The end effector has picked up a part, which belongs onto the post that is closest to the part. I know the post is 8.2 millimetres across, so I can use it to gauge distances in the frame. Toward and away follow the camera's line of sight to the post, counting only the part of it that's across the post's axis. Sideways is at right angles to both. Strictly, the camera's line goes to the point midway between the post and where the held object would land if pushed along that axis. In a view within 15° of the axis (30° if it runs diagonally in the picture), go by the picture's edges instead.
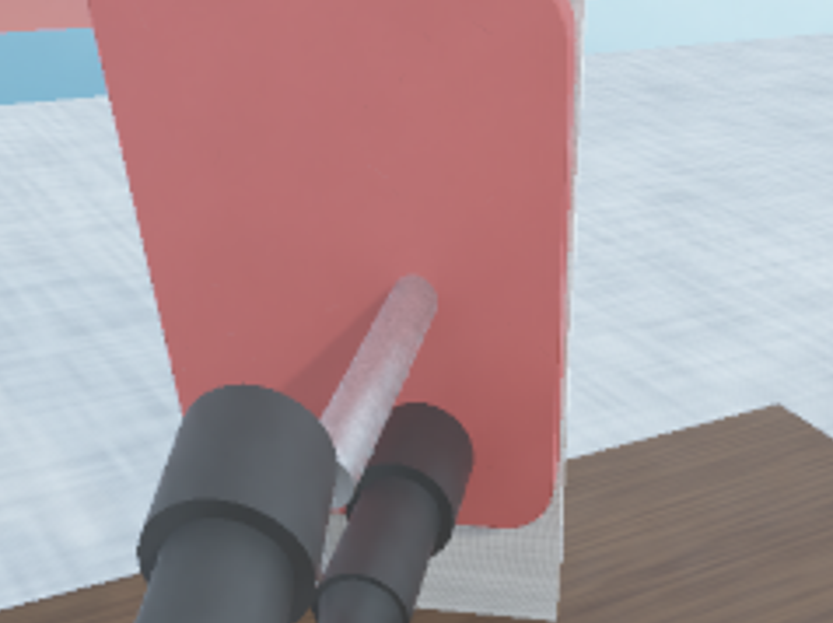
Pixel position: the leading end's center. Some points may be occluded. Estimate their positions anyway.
(259, 454)
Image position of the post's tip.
(323, 482)
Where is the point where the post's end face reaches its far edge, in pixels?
(310, 503)
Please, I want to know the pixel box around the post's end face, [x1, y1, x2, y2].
[292, 454, 353, 509]
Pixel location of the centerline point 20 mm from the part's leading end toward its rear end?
(234, 551)
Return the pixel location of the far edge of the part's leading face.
(231, 508)
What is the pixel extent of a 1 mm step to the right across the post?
8.0
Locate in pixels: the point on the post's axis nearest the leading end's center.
(320, 488)
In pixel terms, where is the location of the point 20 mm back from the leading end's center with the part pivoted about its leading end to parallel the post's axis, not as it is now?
(210, 537)
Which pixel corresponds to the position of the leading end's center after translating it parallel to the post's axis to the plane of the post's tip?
(263, 448)
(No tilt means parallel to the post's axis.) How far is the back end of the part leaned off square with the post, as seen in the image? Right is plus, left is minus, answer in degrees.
9°
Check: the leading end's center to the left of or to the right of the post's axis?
left
